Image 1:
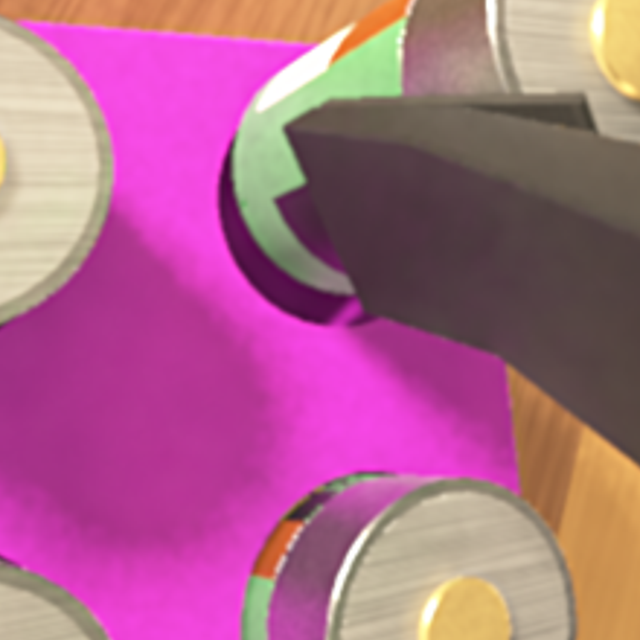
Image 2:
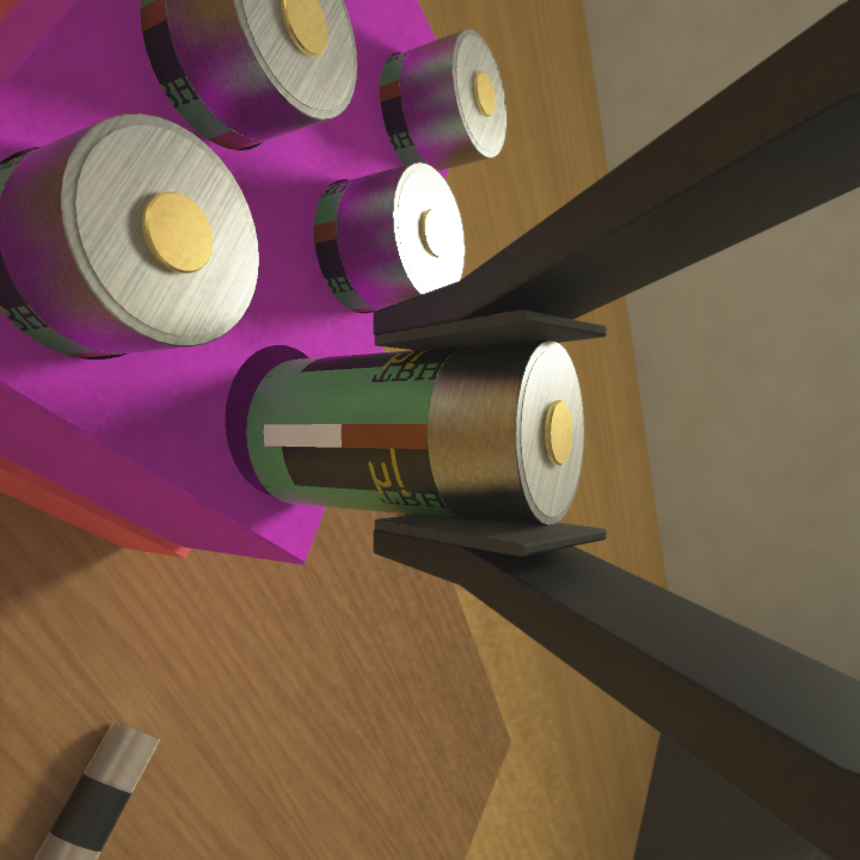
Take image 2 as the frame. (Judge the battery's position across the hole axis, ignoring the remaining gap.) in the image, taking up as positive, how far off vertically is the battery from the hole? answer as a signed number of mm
-3 mm
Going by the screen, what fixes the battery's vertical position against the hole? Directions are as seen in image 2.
Bring it higher
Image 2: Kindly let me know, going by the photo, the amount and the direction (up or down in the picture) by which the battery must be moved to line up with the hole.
Up, 3 mm
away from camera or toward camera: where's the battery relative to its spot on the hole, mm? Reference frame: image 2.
away from camera, 3 mm
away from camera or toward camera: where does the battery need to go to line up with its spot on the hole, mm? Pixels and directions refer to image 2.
toward camera, 3 mm
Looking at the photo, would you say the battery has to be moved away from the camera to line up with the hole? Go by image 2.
No
